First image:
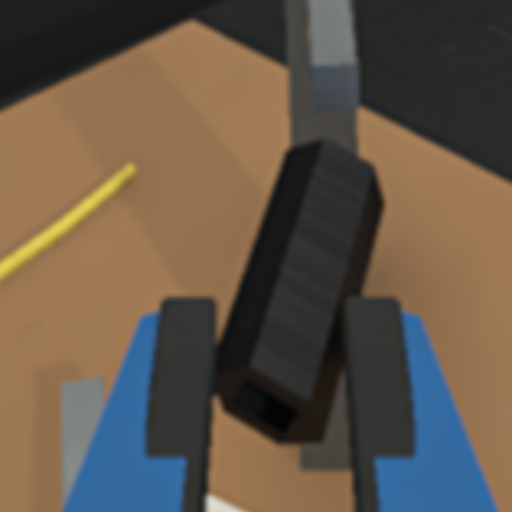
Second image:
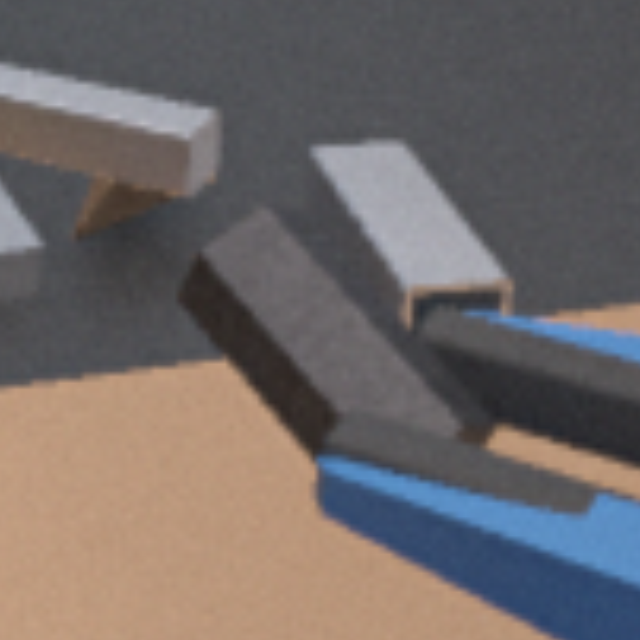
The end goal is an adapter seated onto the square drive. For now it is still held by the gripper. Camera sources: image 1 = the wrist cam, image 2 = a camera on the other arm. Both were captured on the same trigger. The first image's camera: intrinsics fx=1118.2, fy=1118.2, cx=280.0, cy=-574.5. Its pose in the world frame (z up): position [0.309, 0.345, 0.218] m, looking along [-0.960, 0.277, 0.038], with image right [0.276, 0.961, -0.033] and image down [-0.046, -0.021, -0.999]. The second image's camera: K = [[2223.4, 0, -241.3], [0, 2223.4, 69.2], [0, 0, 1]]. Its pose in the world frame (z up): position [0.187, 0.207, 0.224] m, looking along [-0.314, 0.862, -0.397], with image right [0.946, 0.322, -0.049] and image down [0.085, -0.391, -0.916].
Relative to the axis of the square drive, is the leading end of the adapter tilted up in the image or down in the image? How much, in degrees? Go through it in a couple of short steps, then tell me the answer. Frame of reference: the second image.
Leading end at [237, 251]
10 mm back along its center line: [307, 331]
If it were straight, that would be at [342, 278]
The difference has a component of 60.3 px down in the image
At about 11.23 px/mm, that's 60.3 / 11.23 = 5.4 mm
Its back end leans asin(5.4 / 10) = 33° that way, so its leading end points up in the image
Answer: Up, 33 deg

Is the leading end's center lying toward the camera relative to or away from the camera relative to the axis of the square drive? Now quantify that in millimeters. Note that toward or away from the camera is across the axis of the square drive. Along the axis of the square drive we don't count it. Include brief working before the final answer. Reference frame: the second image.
The second image: leading end at [237, 251], square drive at [203, 154]
The first image: leading end at [336, 173], square drive at [335, 88]
Let g be the gap along the axis, d the offset away from the second image's camera, and s the offset downward in the second image
s ≈ 8.0 mm
In the second image it looks 4.9 mm out along the axis: 0.93 g + 0.36 d - 0.01 s = 4.9
In the first image it looks -0.8 mm across the axis (right is positive): 0.85 d - 0.53 s = -0.8
Solving: g = 3.8 mm, d = 4.0 mm
Answer: Away, 4.0 mm

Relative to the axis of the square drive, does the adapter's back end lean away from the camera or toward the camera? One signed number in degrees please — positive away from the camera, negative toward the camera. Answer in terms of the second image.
-7

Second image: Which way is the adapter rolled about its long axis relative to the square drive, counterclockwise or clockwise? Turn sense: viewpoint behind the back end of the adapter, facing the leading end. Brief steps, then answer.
Across its leading end, its midline runs from [194, 298] to [280, 203]
Matched to the square drive, that would run from [211, 296] to [264, 206]
So it's rolled about 23° clockwise
Answer: Clockwise

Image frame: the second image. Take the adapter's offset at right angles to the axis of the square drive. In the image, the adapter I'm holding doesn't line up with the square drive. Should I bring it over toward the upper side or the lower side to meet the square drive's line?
upper

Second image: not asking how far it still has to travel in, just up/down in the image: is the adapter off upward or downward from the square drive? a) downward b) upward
a
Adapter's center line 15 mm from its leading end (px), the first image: [299, 295]
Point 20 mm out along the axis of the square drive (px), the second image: [418, 203]
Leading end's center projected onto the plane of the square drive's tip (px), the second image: [199, 242]
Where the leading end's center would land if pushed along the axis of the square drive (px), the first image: [334, 156]

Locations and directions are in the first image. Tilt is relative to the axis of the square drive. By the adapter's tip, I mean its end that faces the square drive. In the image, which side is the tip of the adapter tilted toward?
Right

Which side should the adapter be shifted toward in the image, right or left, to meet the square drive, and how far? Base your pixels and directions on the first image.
Right, 0.8 mm
